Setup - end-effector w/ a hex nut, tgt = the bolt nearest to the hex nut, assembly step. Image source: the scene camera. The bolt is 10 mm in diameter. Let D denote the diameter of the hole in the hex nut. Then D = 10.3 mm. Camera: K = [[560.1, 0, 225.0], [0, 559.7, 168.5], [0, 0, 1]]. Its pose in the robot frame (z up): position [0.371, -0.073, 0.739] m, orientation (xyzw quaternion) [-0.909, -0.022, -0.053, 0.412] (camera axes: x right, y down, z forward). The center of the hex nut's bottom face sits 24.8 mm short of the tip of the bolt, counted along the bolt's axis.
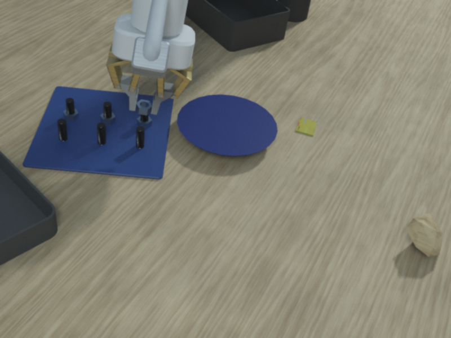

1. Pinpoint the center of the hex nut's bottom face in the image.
(143, 110)

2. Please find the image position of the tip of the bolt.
(140, 128)

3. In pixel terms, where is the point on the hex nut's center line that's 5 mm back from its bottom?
(143, 106)

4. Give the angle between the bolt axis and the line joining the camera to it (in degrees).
52.4

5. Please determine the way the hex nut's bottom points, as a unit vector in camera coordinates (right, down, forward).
[-0.22, 0.69, 0.69]

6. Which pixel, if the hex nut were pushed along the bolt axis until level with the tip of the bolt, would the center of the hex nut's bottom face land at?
(143, 127)

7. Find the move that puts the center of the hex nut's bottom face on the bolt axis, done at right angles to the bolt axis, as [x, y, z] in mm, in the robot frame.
[-2.8, -1.7, 0.0]

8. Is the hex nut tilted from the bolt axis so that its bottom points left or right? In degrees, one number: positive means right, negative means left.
-5.6

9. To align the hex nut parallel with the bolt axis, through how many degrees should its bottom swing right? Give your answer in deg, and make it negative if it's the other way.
+5.6

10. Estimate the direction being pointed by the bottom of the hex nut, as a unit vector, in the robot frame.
[-0.10, 0.06, -0.99]

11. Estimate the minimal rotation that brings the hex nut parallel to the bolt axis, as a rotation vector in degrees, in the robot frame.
[-4, -6, 0]

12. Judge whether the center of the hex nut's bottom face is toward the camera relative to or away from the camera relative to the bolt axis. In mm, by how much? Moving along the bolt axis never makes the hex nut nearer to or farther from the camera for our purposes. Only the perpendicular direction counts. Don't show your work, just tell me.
1.4 mm away

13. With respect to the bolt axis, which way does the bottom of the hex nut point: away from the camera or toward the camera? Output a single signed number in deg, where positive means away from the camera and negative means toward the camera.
+4.2
